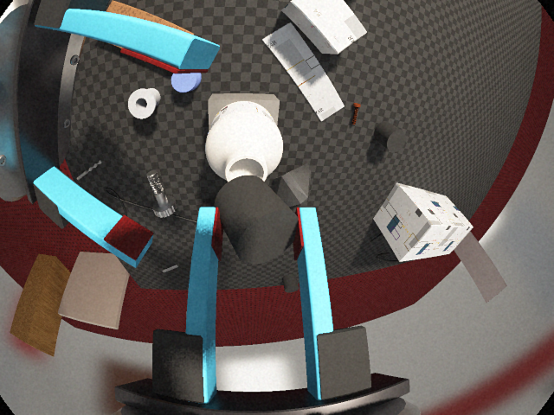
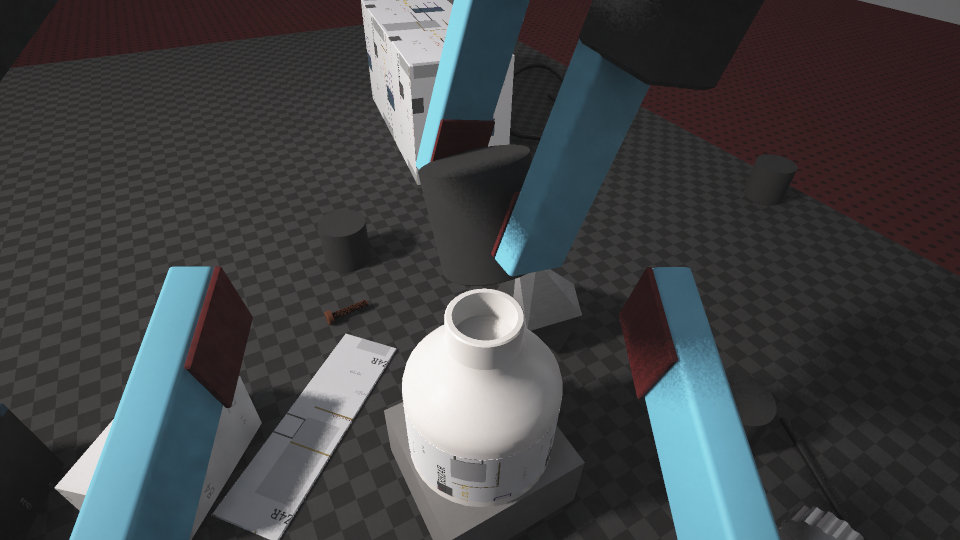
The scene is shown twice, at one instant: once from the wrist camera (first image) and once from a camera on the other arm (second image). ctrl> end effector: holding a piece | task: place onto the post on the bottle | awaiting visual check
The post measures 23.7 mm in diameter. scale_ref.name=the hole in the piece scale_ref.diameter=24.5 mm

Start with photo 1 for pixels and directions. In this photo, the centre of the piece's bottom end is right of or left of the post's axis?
left

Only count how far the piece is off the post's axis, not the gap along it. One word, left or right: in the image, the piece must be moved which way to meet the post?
right
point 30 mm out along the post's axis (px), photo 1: (250, 210)
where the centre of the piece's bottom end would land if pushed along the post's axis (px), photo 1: (240, 174)

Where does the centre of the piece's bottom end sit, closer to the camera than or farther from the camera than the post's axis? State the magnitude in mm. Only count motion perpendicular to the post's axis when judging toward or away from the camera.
farther, 0.2 mm
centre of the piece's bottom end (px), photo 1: (242, 200)
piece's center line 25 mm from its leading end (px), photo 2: (475, 167)
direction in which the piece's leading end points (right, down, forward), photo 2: [0.19, 0.90, 0.40]

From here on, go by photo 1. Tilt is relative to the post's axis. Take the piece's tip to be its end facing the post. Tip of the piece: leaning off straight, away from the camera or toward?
Away

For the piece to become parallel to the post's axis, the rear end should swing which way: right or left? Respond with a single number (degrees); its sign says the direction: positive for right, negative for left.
-20.4

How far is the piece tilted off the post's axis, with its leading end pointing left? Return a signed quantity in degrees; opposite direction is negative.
20.4
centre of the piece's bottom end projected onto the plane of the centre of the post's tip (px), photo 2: (491, 321)
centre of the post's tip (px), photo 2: (484, 315)
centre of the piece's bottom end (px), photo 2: (494, 261)
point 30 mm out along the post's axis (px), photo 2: (487, 233)
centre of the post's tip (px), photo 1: (246, 173)
